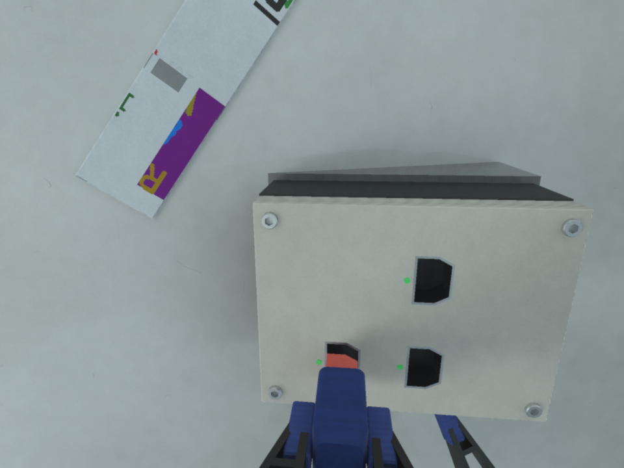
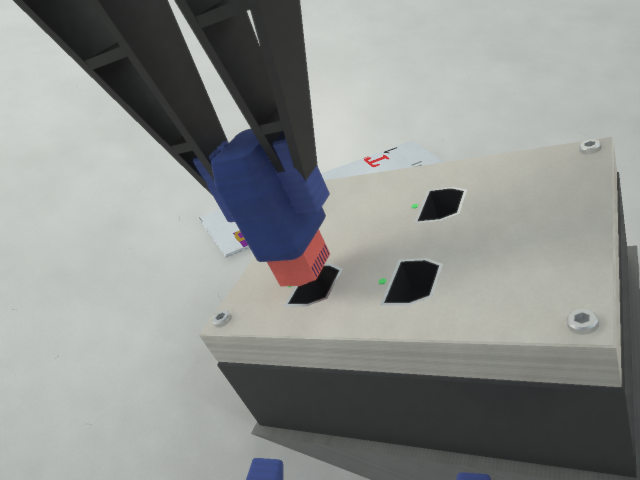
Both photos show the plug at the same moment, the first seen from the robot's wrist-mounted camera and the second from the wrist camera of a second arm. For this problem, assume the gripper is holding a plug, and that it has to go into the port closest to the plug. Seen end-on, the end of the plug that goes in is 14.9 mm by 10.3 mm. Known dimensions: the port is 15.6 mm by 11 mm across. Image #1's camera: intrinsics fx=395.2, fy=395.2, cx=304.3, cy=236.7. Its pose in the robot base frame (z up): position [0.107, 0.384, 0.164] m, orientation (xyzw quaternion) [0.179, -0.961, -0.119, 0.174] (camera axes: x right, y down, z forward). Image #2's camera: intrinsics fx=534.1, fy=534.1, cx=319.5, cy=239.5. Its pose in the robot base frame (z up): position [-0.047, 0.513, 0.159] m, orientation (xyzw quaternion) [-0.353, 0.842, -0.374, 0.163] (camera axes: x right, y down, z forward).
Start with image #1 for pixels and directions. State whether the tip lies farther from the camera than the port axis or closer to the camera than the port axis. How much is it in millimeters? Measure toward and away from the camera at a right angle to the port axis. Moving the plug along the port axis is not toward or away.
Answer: 0 mm

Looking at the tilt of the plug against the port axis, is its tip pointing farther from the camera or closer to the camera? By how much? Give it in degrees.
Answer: 0°

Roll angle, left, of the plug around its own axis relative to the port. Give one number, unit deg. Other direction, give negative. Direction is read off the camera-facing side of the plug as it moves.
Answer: 0
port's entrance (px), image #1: (342, 363)
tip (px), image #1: (341, 372)
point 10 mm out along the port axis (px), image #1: (341, 381)
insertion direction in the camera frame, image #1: [0.11, -0.30, 0.95]
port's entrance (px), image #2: (315, 284)
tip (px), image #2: (307, 267)
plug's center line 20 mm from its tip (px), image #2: (277, 208)
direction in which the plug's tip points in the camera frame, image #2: [0.37, 0.78, 0.50]
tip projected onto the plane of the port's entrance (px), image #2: (315, 283)
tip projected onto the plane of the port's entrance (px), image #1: (341, 362)
